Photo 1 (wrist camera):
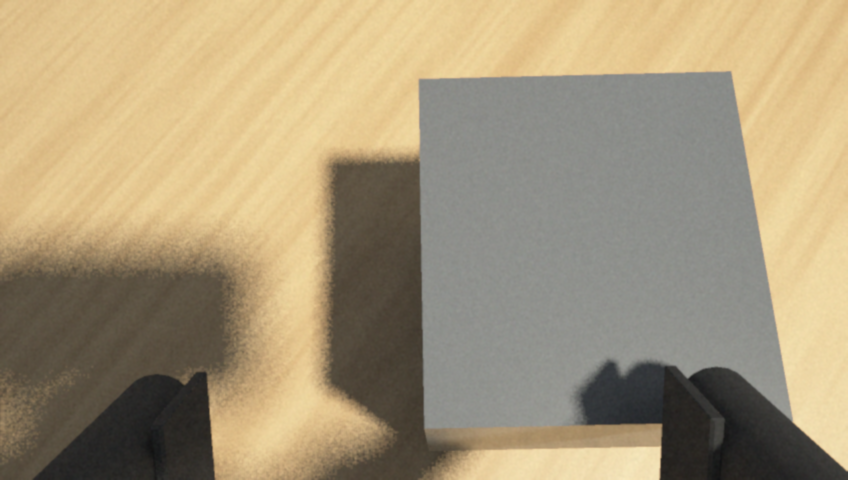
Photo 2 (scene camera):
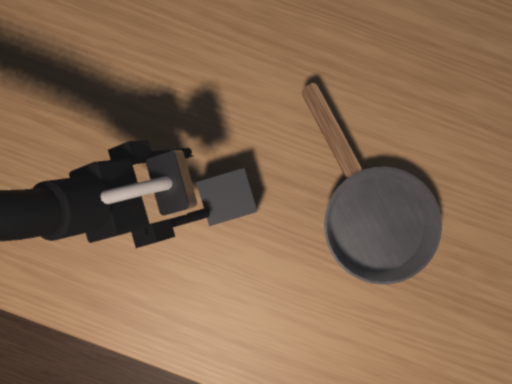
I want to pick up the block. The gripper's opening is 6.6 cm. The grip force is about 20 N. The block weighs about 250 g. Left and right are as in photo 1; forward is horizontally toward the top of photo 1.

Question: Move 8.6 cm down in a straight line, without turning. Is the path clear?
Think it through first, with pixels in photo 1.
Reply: Path of the gripper's tip: (435, 436) to (436, 458)
Height above the table: 8.2 cm to -0.5 cm
After 1.0 cm, a finger hits the block at (645, 422).
Answer: No
